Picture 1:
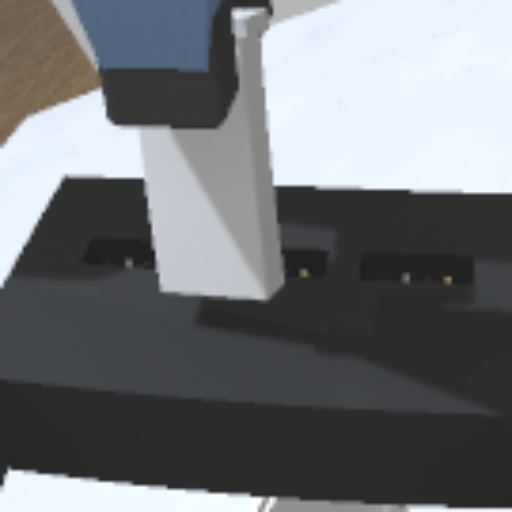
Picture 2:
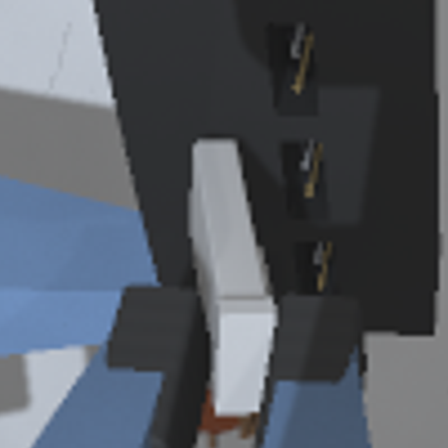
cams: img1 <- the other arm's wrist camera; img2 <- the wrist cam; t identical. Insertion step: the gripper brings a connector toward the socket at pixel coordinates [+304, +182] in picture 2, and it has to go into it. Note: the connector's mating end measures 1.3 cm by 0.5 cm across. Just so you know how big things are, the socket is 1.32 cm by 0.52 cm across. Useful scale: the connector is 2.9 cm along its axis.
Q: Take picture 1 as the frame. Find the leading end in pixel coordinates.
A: (222, 288)
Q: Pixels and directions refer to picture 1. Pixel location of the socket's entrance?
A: (272, 261)
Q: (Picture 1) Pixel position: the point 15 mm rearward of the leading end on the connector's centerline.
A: (205, 154)
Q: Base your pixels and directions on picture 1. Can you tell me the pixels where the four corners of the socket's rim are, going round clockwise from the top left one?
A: (223, 244), (330, 249), (324, 278), (213, 272)
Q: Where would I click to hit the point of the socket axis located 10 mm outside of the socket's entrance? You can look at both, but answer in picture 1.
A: (263, 192)
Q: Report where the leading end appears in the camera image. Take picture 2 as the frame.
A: (212, 184)
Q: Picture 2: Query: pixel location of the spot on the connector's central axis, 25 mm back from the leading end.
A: (238, 335)
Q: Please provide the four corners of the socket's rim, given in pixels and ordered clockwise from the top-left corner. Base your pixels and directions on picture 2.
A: (278, 140), (322, 142), (330, 221), (289, 219)
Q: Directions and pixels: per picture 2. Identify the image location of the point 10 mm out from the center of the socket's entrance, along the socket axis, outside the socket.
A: (293, 242)
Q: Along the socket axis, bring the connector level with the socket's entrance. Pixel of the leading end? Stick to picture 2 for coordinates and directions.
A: (219, 159)
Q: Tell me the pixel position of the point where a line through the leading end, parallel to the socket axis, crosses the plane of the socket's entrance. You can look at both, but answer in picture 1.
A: (228, 319)
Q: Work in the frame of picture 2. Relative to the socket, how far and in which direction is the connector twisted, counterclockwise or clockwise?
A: It's twisted 11° clockwise.
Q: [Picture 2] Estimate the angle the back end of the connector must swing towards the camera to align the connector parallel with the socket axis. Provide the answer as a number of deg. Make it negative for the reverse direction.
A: -9
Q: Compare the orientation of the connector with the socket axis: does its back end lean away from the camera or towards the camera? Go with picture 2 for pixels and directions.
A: towards
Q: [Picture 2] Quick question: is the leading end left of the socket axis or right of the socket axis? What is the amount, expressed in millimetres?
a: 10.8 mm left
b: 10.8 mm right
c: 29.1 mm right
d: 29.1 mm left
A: a
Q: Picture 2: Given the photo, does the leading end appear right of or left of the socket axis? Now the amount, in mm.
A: left, 10.8 mm
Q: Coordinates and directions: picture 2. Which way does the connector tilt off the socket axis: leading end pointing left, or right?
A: left
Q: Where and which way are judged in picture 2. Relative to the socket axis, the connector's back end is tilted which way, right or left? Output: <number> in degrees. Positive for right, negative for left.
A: 16
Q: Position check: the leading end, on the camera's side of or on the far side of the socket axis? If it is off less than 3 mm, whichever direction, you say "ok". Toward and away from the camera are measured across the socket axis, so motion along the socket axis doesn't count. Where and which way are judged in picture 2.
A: ok
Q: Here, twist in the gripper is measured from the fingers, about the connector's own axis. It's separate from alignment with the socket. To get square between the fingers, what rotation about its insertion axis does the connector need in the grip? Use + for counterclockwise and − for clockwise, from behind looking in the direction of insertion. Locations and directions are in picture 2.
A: 10°
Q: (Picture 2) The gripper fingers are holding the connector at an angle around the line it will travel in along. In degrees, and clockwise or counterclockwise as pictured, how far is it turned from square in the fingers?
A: 10 degrees, clockwise
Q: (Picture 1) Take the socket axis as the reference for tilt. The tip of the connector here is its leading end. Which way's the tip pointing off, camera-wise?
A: Toward the camera.
